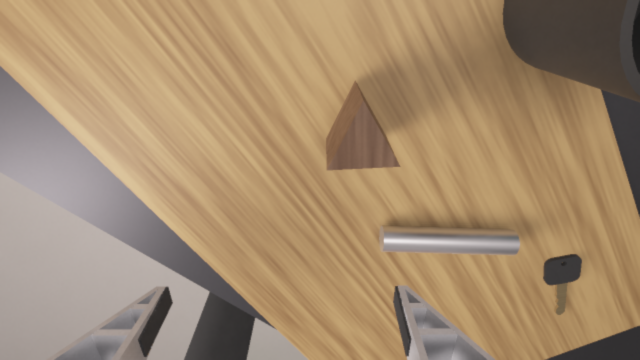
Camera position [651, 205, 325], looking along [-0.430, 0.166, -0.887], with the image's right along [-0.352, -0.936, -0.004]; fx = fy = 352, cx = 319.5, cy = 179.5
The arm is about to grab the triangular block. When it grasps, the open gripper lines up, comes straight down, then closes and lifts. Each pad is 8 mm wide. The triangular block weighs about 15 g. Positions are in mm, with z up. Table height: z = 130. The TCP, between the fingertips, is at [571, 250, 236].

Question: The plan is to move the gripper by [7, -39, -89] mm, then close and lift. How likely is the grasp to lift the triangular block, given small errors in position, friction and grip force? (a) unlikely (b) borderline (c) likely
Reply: c
